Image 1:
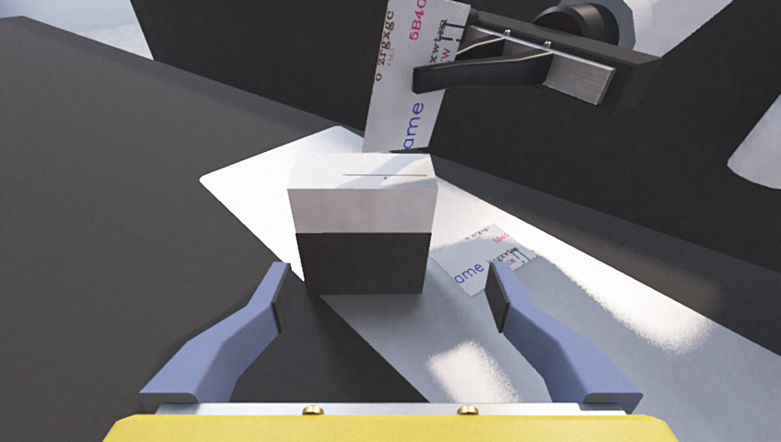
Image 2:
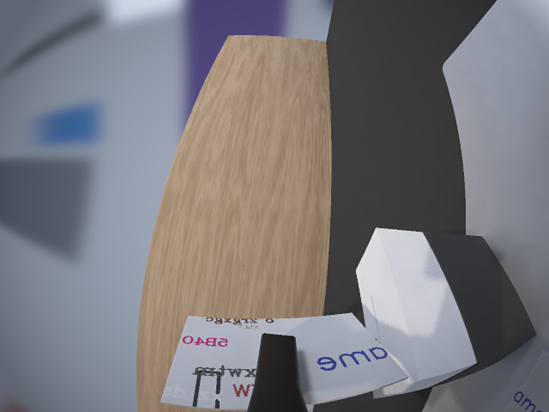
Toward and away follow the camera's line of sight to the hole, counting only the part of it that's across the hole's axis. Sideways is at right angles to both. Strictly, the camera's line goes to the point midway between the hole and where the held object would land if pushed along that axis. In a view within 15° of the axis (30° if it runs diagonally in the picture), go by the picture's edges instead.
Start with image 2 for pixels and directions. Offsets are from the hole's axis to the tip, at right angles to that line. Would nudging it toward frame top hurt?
No
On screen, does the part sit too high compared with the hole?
No
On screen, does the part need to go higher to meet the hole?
Yes
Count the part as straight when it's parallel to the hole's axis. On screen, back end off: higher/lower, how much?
Lower, 8.2°
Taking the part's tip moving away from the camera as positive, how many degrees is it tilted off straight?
6.9°
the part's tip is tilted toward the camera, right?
no
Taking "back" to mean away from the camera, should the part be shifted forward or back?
back
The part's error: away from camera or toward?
Toward the camera.
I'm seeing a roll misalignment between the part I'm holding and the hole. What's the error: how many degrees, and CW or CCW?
30.9° CCW
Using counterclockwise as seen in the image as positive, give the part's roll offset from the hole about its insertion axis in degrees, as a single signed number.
30.9
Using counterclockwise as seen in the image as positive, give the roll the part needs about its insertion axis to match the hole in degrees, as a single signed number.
-30.9
